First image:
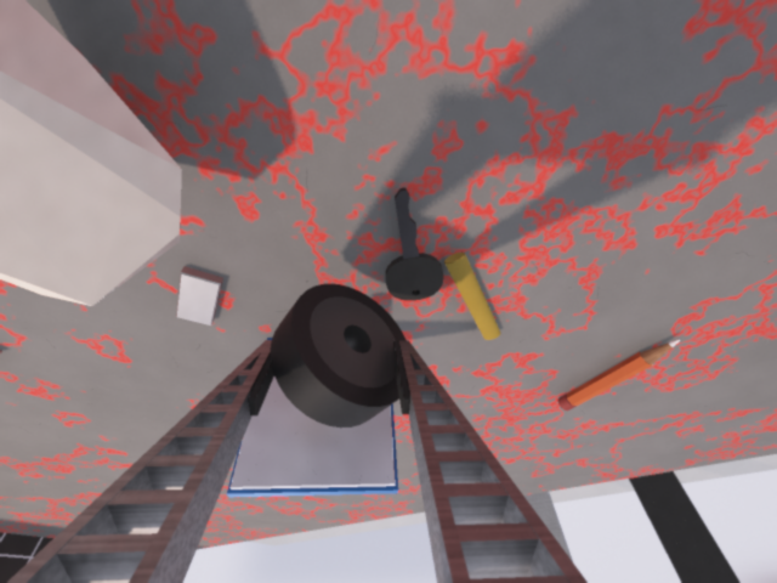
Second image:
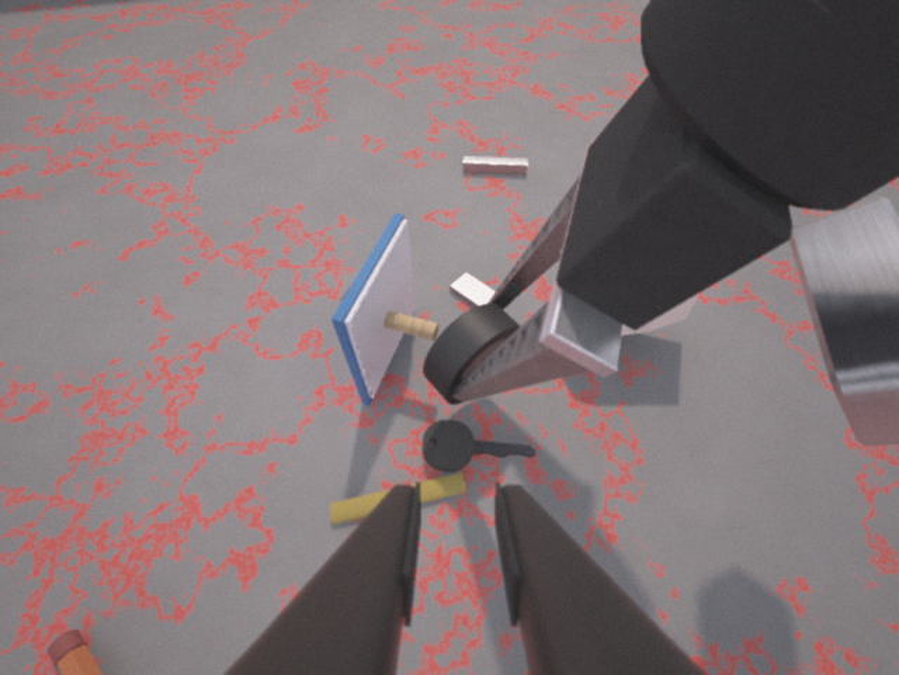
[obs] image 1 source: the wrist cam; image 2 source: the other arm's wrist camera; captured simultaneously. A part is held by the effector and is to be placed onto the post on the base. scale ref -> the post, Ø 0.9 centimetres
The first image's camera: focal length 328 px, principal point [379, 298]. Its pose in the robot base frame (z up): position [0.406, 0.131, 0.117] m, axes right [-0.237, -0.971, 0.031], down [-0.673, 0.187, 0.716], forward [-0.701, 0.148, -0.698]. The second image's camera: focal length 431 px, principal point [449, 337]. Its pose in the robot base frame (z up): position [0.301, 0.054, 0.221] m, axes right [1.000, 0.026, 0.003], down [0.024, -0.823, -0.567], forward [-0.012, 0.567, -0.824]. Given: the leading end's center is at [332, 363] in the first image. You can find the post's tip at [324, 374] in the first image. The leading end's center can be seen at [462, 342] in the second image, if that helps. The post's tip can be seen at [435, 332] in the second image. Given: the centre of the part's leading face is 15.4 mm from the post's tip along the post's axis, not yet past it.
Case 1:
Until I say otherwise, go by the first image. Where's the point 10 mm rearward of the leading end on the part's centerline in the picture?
[346, 350]
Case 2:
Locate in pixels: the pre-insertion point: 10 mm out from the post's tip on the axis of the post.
[322, 361]
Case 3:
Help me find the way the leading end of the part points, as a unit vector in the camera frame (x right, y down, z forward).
[-0.58, 0.60, 0.56]
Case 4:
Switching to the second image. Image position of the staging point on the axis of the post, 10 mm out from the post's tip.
[454, 337]
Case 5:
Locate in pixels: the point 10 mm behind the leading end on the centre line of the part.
[475, 356]
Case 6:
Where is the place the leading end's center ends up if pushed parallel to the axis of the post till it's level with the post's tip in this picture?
[432, 334]
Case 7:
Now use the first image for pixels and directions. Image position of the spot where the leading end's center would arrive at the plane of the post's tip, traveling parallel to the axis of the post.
[334, 383]
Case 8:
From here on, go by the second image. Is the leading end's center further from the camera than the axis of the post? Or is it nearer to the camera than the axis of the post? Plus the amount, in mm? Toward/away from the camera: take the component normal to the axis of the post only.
Nearer, 6 mm
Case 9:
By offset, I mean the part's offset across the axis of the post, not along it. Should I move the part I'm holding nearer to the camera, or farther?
I should move it farther.
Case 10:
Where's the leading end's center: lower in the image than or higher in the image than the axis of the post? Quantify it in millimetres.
Lower, 1 mm
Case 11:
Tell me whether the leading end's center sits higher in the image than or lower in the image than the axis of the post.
Lower
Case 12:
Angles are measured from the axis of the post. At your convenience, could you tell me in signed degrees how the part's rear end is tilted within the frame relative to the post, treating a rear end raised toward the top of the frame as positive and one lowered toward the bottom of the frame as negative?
-28°
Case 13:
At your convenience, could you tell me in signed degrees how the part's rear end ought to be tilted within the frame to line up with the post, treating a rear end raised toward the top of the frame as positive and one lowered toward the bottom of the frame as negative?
+28°
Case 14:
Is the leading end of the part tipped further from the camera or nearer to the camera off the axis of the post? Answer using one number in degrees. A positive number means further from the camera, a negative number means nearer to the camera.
18
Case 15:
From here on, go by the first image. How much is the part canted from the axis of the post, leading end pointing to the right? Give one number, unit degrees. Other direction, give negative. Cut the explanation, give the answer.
-32
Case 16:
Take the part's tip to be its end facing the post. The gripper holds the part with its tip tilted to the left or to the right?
The tip is tilted to the left.
